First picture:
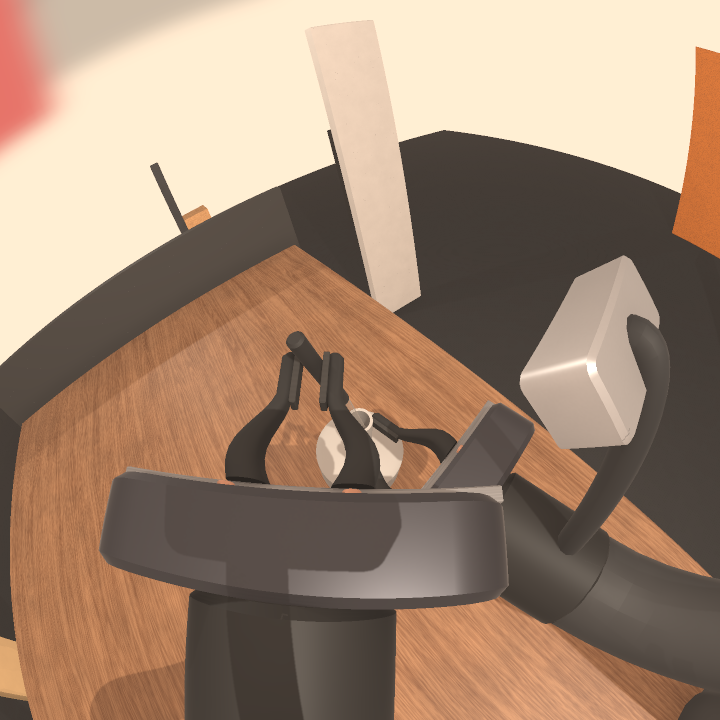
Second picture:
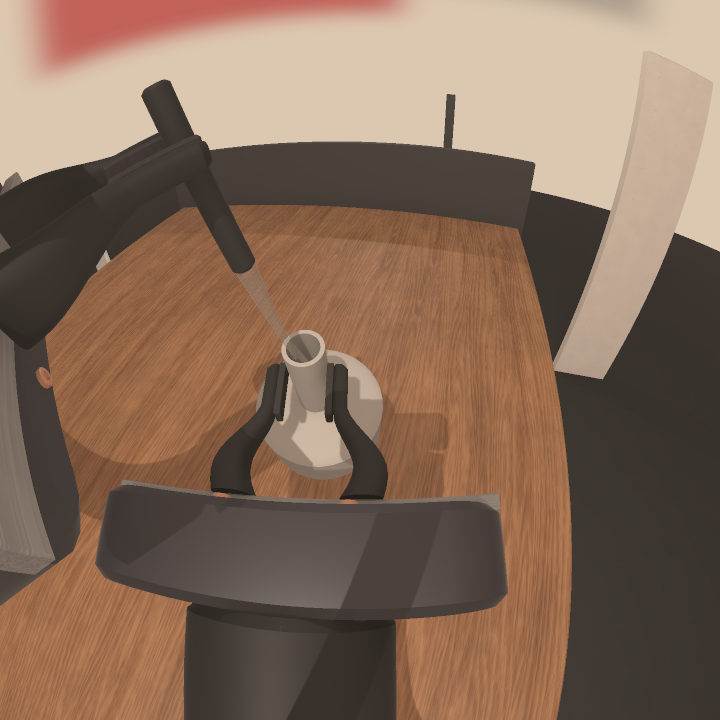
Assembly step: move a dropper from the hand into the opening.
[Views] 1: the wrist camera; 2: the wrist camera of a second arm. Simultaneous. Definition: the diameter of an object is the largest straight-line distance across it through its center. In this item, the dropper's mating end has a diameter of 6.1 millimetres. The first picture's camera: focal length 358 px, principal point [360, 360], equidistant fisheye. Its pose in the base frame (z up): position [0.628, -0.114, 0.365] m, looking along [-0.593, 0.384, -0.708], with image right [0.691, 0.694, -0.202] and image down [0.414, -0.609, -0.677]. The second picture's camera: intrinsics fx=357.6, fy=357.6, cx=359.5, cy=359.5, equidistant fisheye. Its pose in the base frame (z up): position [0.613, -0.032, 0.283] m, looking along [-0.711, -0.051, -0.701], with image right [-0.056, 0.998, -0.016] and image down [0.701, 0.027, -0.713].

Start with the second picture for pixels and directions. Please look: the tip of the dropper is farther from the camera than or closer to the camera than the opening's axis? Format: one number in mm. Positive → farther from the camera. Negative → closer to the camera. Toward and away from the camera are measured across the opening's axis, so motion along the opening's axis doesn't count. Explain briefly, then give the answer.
The second picture: tip at [295, 358], opening at [303, 347]
The first picture: tip at [364, 426], opening at [359, 420]
Let g be the gap along the axis, d the offset away from the second picture's camera, and s the offset to the right in the second picture
s ≈ -3.4 mm
In the second picture it looks -2.9 mm out along the axis: 0.56 g + 0.83 d + 0.02 s = -2.9
In the first picture it looks 2.8 mm across the axis (right is positive): -0.92 d + 0.4 s = 2.8
Solving: g = 1.6 mm, d = -4.5 mm
So: -4.5
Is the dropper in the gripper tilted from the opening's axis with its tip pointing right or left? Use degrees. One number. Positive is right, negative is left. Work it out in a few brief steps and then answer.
Tip at [295, 358]
50 mm back along its center line: [228, 236]
If it were straight, that would be at [263, 246]
The difference has a component of 34.0 px left
At about 4.08 px/mm, that's 34.0 / 4.08 = 8.3 mm
Its back end leans asin(8.3 / 50) = 10° that way, so its tip points right
So: 10
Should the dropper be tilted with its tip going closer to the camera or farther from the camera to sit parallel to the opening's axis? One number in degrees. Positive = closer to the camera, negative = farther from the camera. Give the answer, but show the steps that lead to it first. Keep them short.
If it were straight, the dropper would be seen about 33° from end-on
It's seen about 46° from end-on
Its back end leans 46 - 33 = 13° farther from the camera, so its tip points closer to the camera
So: -13
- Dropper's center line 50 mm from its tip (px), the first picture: [335, 390]
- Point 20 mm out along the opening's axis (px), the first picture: [358, 404]
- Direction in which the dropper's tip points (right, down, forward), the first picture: [0.27, 0.48, 0.83]
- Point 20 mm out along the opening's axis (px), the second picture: [293, 312]
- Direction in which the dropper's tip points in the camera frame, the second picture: [0.23, 0.62, 0.75]
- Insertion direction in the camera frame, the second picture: [0.01, 0.51, 0.86]
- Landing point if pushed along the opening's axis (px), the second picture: [296, 360]
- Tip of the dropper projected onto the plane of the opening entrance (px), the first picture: [364, 428]
